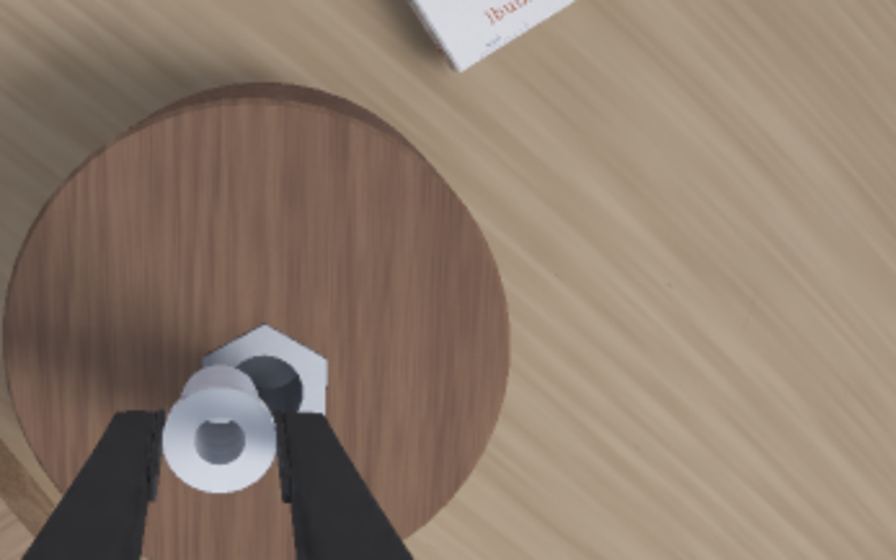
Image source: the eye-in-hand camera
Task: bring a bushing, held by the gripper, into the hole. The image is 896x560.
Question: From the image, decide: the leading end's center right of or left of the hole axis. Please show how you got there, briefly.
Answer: Leading end at (219,401), hole at (264,392)
Gap along the axis ≈ 4.7 mm
Pushed straight in, it lands at (222,391)
Its miss has a component of 42.0 px left
Scale that way ≈ 6.0 px/mm
Offset = 42.0 / 6.0 = 7.0 mm
=> Left

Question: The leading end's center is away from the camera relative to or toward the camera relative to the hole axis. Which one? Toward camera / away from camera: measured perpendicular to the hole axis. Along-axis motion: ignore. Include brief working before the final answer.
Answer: Leading end at (219,401), hole at (264,392)
Gap along the axis ≈ 4.7 mm
Pushed straight in, it lands at (222,391)
Its miss has a component of 6.1 px away from the camera
Scale that way ≈ 5.62 px/mm
Offset = 6.1 / 5.62 = 1.1 mm
=> Away

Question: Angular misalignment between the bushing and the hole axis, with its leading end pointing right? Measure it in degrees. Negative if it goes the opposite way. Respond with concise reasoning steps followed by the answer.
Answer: Leading end at (219,401)
10 mm back along its center line: (219,424)
If it were straight, that would be at (214,424)
The difference has a component of 4.8 px right
At about 6.5 px/mm, that's 4.8 / 6.5 = 0.7 mm
Its tail end leans asin(0.7 / 10) = 4° that way, so its leading end points left
=> -4

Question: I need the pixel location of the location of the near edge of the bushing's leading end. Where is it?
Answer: (225,365)

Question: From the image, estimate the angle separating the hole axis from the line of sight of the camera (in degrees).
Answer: 20

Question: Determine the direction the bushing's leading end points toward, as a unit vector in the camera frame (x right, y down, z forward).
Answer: [0.02, -0.29, 0.96]

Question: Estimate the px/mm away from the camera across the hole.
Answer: 5.6

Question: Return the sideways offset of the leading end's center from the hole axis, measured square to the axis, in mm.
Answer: 7.1

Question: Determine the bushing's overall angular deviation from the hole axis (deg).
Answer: 4
